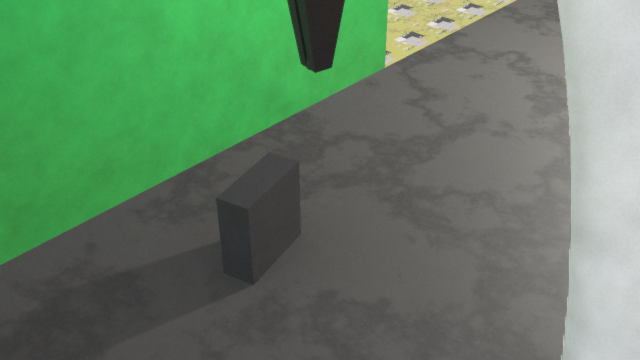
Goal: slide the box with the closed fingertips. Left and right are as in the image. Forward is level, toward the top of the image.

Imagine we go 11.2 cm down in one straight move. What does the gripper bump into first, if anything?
Nothing
